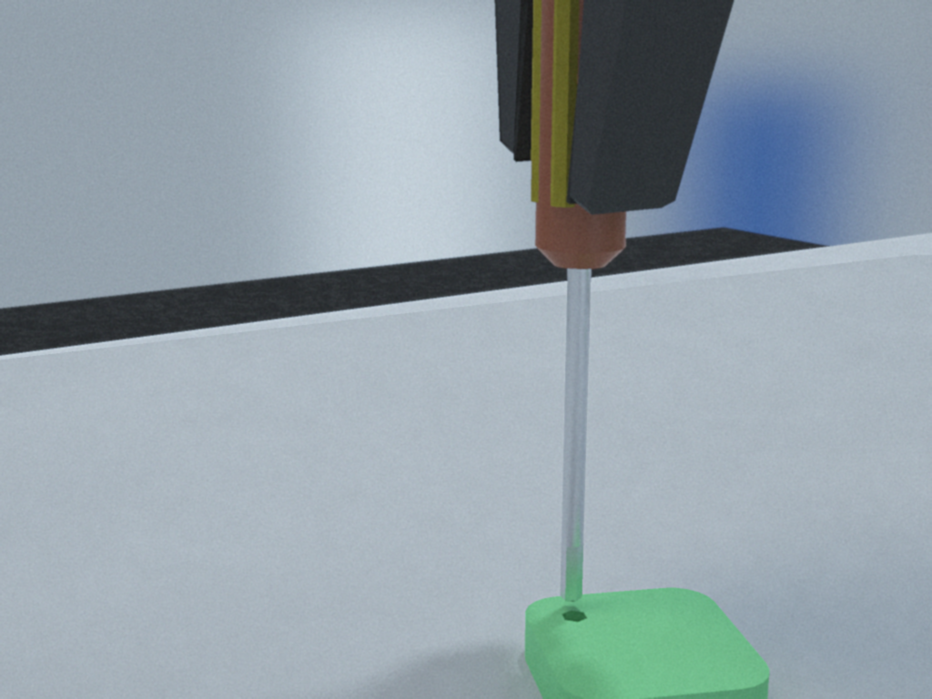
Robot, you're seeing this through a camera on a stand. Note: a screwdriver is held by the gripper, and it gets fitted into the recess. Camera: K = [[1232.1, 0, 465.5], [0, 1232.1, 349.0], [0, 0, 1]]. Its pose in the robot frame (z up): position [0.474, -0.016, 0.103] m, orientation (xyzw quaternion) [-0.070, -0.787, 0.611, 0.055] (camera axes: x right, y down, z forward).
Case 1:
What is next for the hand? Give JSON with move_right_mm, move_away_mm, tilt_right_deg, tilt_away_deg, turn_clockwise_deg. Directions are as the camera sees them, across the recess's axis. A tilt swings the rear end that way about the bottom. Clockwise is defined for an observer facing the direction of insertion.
{"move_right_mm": 0.6, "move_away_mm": -2.6, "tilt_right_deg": 0, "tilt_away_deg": 0, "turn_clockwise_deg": 13}
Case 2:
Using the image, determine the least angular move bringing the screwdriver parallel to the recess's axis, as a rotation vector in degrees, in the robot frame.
[0, 0, 0]
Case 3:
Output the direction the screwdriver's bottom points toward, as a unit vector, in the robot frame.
[0.00, 0.00, -1.00]
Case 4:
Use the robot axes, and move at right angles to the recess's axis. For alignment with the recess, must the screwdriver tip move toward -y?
no
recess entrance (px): [574, 616]
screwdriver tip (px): [571, 597]
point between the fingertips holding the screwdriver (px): [581, 178]
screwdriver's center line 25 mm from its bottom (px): [574, 457]
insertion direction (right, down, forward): [0.00, 0.97, 0.25]
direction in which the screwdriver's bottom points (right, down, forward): [0.00, 0.97, 0.25]
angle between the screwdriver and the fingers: 13.1°
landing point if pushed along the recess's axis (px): [570, 608]
